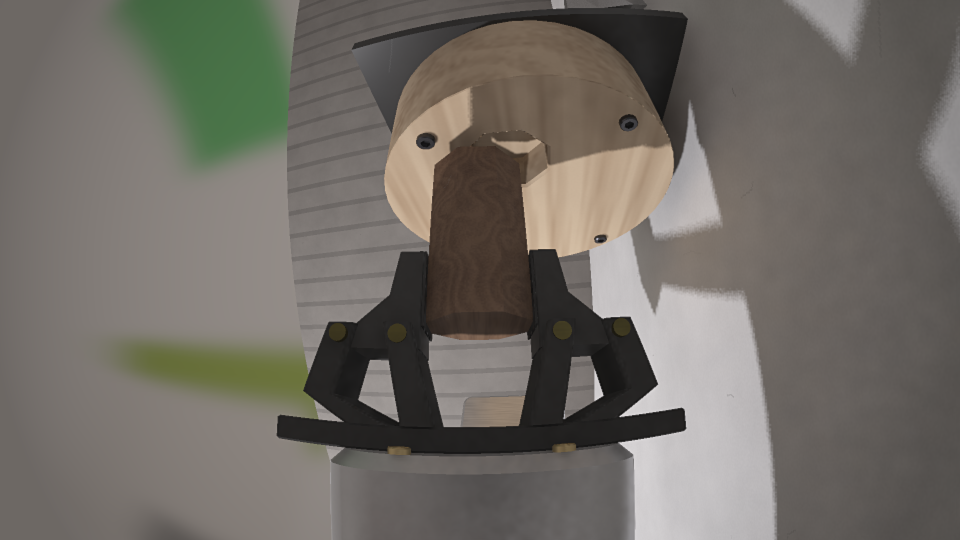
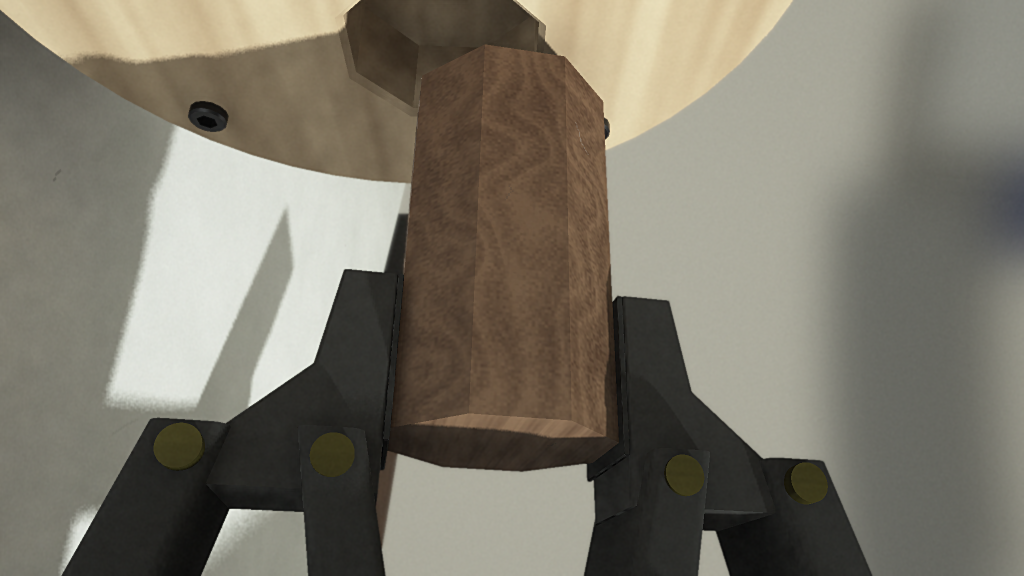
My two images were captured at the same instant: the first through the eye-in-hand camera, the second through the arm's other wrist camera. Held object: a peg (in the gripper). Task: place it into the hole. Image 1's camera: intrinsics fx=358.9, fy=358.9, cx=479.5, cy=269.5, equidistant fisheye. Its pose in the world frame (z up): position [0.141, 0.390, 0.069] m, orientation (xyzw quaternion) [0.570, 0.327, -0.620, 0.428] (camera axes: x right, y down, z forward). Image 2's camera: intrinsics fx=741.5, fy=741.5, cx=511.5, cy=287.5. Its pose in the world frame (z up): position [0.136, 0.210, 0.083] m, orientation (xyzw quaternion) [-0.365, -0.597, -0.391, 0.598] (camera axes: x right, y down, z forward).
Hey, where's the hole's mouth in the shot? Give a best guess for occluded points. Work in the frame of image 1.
[507, 162]
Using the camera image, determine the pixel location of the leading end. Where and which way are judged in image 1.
[477, 174]
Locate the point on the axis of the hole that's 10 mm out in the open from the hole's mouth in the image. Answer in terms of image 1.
[509, 185]
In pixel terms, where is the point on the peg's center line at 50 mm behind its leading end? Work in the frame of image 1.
[479, 323]
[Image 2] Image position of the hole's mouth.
[443, 53]
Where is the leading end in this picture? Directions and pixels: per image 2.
[507, 112]
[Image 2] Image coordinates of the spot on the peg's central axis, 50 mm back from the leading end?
[499, 437]
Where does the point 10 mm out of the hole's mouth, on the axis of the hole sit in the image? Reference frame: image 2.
[439, 105]
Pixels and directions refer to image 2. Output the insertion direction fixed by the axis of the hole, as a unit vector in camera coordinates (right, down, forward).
[0.02, -0.90, 0.44]
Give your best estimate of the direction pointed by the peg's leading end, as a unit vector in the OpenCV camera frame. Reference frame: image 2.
[0.02, -0.90, 0.44]
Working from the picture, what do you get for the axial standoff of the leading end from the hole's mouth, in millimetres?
7.5 mm
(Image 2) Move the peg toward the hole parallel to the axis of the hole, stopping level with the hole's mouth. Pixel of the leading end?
[508, 74]
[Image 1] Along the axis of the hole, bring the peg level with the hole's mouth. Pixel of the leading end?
[476, 158]
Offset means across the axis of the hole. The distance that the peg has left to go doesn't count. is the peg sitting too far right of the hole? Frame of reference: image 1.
no
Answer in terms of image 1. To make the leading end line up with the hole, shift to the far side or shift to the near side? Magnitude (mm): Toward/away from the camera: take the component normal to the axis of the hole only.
far side, 3.1 mm
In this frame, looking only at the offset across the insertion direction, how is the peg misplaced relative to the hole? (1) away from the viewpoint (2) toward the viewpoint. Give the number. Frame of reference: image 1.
2
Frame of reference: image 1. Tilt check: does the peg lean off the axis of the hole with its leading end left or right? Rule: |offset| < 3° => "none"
none
